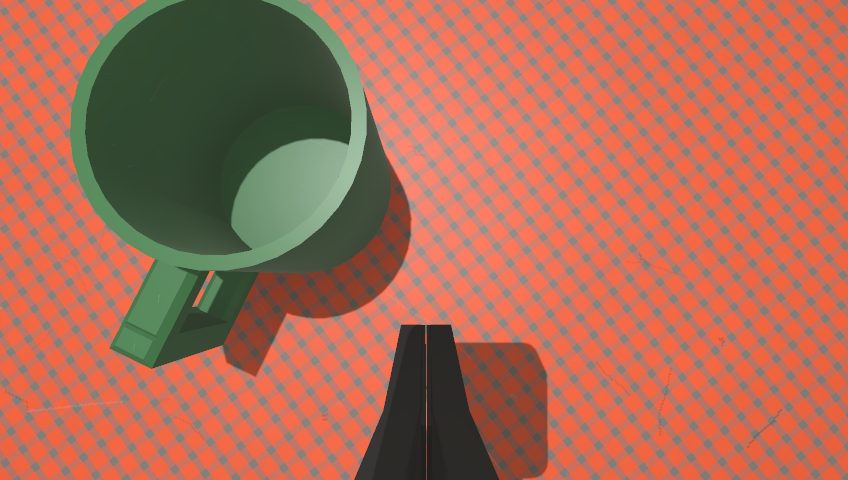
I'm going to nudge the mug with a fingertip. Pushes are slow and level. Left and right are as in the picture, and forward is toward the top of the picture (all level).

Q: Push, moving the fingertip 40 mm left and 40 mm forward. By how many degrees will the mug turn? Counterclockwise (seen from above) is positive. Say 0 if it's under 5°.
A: 0

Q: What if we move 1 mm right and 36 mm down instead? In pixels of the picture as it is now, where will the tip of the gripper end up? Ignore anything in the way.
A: [427, 338]

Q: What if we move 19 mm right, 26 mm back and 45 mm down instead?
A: [480, 410]

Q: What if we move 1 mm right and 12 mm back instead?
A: [431, 403]

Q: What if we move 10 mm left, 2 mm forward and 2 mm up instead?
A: [387, 348]
